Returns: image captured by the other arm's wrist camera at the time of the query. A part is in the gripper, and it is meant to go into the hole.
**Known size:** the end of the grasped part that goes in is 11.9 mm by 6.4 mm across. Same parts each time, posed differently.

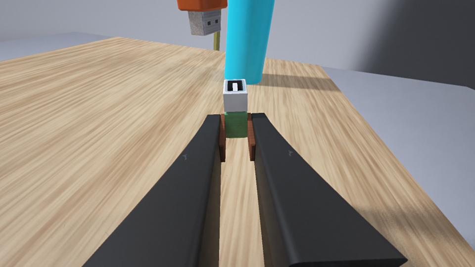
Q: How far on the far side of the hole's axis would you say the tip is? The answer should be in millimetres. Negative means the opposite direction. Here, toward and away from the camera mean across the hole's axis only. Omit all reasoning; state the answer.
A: 3.9
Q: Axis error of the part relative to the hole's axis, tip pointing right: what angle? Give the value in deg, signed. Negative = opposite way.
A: -0.4
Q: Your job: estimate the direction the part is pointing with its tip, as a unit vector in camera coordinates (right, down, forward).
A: [0.01, 0.79, 0.61]
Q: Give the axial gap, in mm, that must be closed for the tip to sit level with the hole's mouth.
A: 20.1 mm

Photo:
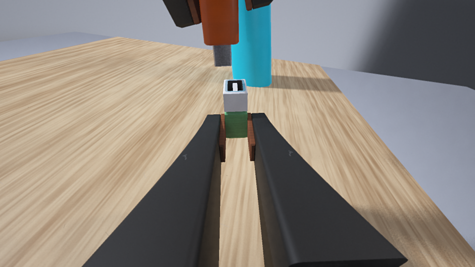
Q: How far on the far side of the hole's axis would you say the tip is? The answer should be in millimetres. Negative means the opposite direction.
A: -2.6
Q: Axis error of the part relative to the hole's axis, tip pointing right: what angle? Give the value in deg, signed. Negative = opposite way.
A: 0.0
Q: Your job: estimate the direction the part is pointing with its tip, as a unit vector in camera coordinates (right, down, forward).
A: [0.02, 0.81, 0.59]
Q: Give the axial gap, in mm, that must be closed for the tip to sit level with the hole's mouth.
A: 10.6 mm

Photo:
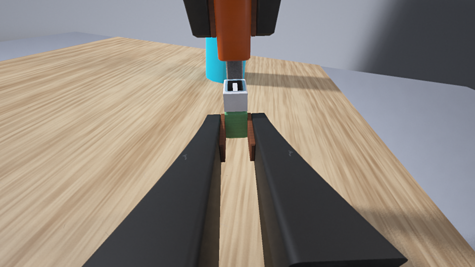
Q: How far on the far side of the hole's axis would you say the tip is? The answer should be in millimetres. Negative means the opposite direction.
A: 0.0
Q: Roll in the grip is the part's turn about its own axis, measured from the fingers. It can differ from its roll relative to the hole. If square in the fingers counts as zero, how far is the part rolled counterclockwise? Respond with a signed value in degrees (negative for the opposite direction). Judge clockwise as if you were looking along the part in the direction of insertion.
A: 0.0
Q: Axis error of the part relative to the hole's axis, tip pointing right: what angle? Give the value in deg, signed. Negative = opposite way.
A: 0.0
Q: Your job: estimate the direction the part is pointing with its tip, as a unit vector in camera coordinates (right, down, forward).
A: [0.02, 0.81, 0.59]
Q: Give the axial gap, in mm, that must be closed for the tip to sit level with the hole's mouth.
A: 4.7 mm
